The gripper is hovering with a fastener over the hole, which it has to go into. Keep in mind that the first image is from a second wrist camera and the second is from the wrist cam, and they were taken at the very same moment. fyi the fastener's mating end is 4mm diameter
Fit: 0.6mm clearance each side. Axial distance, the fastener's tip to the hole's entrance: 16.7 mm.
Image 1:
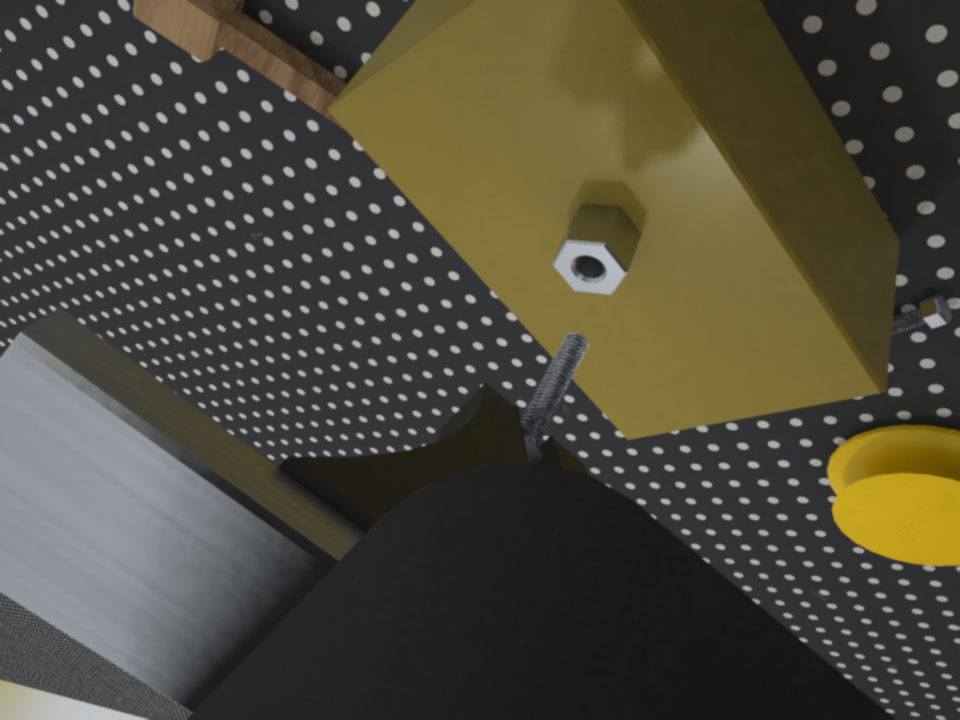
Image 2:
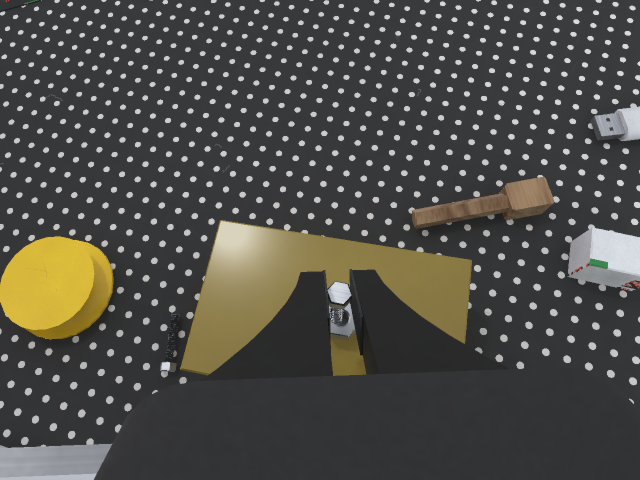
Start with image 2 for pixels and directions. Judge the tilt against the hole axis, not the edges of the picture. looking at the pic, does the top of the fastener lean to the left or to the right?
right
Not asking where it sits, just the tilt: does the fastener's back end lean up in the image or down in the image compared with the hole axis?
up
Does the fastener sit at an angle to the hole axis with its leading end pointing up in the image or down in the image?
down
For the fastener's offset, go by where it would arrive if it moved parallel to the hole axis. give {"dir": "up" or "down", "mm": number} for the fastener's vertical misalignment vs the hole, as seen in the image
{"dir": "down", "mm": 2.6}
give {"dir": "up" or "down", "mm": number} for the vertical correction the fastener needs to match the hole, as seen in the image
{"dir": "up", "mm": 2.6}
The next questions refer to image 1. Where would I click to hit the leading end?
[577, 340]
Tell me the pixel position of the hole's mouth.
[588, 269]
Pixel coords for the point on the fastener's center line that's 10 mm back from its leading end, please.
[552, 387]
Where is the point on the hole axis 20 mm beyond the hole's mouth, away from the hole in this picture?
[553, 354]
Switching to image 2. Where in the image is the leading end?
[335, 317]
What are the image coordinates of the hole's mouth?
[341, 318]
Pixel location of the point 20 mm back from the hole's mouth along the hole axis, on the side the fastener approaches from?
[341, 307]
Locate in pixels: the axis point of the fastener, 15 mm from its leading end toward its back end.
[337, 304]
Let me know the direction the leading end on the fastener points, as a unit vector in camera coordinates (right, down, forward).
[0.00, 0.41, 0.91]
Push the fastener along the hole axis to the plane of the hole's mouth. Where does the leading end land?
[336, 325]
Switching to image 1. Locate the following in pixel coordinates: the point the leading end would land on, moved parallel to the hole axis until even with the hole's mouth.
[605, 269]
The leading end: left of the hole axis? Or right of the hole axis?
right
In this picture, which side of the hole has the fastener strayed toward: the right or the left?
It has strayed toward the right.
